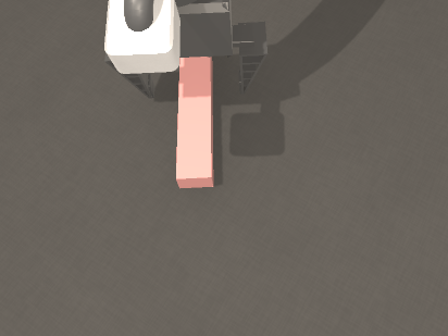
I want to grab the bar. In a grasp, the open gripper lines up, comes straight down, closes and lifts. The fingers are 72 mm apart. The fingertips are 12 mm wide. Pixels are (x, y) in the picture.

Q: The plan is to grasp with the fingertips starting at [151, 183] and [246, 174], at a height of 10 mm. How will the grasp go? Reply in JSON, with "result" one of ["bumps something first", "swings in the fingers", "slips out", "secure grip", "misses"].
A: {"result": "secure grip"}
